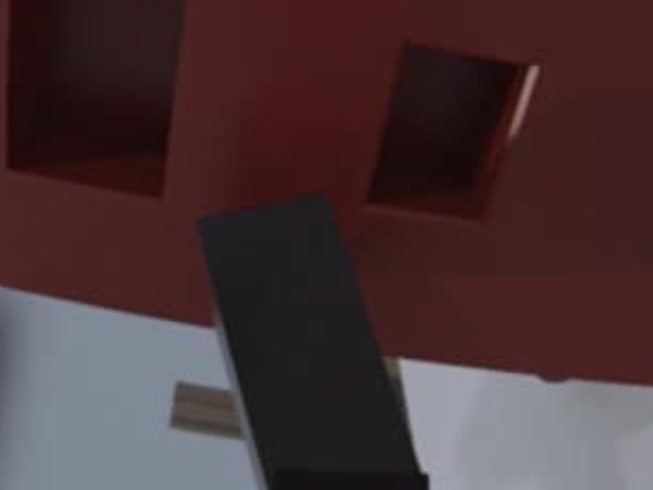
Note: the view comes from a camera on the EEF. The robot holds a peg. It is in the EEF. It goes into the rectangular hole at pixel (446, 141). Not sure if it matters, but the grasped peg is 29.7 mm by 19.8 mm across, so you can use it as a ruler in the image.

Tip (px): (261, 247)
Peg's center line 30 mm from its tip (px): (312, 420)
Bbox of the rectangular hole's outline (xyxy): [365, 45, 531, 225]
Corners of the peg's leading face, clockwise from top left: (200, 217), (319, 191), (311, 272), (211, 295)
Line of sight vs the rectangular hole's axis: 30 degrees
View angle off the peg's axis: 64 degrees
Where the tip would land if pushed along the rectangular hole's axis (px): (266, 215)
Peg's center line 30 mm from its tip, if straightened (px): (242, 379)
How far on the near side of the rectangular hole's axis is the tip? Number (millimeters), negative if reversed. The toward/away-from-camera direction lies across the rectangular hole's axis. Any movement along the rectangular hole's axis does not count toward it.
-14.6
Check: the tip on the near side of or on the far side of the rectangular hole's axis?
Far side
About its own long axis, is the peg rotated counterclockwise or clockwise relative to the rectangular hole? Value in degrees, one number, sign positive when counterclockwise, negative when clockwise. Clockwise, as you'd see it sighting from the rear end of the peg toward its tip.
11
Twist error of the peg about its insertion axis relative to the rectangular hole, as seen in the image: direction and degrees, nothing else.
counterclockwise 11°
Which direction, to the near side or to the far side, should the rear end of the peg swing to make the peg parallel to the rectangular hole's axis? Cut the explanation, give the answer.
Near side
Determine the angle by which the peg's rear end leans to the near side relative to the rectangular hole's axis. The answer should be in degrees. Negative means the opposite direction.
-28
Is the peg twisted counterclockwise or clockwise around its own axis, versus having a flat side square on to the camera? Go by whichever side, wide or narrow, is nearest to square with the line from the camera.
Clockwise
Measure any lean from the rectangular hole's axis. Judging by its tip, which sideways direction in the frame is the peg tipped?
Left
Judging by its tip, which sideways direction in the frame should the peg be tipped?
Right
